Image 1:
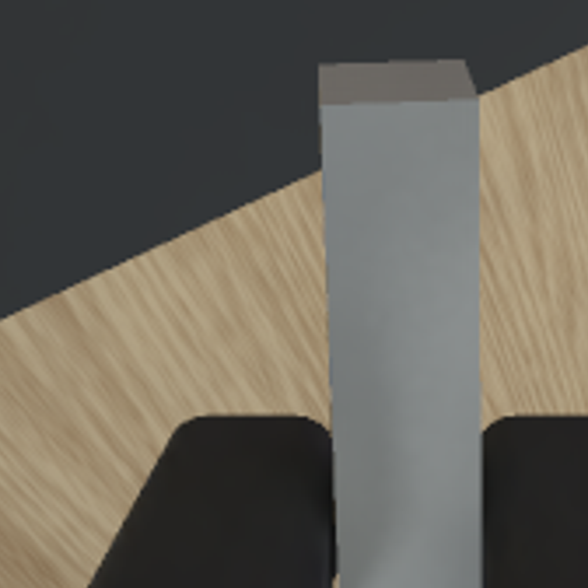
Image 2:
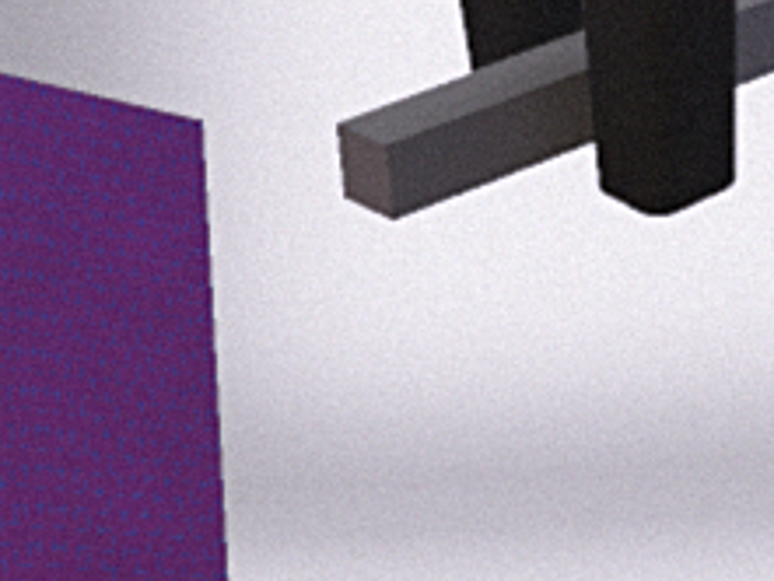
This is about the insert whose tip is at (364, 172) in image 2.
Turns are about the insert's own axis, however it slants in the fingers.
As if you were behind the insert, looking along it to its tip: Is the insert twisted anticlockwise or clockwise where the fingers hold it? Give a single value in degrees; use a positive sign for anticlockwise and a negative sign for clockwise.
-4
